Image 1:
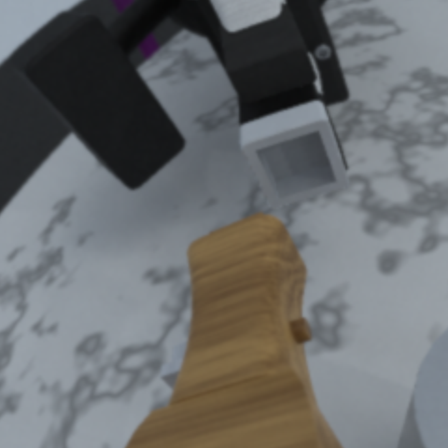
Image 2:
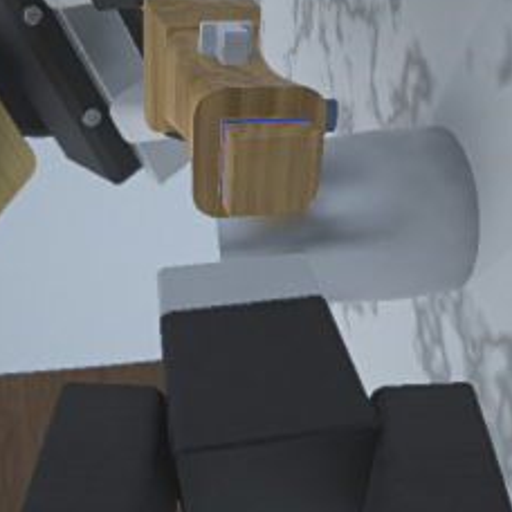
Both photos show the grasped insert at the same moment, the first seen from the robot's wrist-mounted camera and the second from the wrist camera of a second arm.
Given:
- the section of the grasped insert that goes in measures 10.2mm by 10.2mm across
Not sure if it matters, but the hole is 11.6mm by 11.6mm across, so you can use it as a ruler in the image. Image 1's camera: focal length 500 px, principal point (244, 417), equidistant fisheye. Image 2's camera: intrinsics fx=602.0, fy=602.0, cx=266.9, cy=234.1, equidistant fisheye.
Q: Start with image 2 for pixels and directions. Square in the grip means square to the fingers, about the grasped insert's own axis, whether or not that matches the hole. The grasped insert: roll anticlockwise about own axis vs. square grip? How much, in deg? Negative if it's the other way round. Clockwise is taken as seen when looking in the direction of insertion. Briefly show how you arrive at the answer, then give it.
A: Across its tip, its midline runs from (232, 178) to (313, 174)
Square in the fingers, that would run from (236, 195) to (311, 157)
So it's rolled about 26° anticlockwise
So: 26
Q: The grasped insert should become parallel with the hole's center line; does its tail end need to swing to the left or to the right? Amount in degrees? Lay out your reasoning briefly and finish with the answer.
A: Tip at (274, 176)
50 mm back along its center line: (200, 63)
If it were straight, that would be at (221, 62)
The difference has a component of 20.6 px to the left
At about 5.31 px/mm, that's 20.6 / 5.31 = 3.9 mm
Its tail end leans asin(3.9 / 50) = 4° that way, so its tip points to the right
So: 4 degrees right
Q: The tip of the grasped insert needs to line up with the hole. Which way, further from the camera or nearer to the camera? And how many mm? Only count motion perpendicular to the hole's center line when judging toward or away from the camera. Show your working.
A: Image 2: tip at (274, 176), hole at (234, 318)
Image 1: tip at (248, 241), hole at (297, 166)
Let g be the gap along the axis, d the offset away from image 2's camera, and s the offset to the right in image 2
s ≈ 9.1 mm
In image 2 it looks 14.7 mm out along the axis: 0.65 g - 0.76 d + 0.08 s = 14.7
In image 1 it looks -11.3 mm across the axis (right is positive): 1.0 d - 0.1 s = -11.3
Solving: g = 9.3 mm, d = -10.4 mm
So: 10.4 mm further
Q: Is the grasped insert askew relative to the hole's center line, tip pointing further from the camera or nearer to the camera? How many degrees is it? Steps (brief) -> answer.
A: Tip at (274, 176)
50 mm back along its center line: (200, 63)
If it were straight, that would be at (221, 62)
The difference has a component of 5.7 px nearer to the camera
At about 5.02 px/mm, that's 5.7 / 5.02 = 1.1 mm
Its tail end leans asin(1.1 / 50) = 1° that way, so its tip points further from the camera
So: 1 degree further
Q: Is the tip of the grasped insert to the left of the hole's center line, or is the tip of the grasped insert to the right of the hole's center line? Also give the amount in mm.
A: 9.1 mm right
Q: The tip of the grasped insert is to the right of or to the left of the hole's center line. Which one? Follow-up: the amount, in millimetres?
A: 9.1 mm right
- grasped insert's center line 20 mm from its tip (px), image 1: (247, 318)
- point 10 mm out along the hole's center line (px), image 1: (303, 196)
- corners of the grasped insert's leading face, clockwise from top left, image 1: (211, 231), (261, 211), (283, 251), (236, 269)
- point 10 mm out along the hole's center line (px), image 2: (223, 267)
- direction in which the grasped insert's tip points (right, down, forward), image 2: [0.27, 0.51, -0.82]
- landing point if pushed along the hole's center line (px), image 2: (292, 216)
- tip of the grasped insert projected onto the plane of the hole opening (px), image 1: (246, 211)
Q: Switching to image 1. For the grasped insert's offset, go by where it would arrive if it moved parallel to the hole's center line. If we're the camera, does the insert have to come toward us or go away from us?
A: toward us
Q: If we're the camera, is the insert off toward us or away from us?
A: away from us
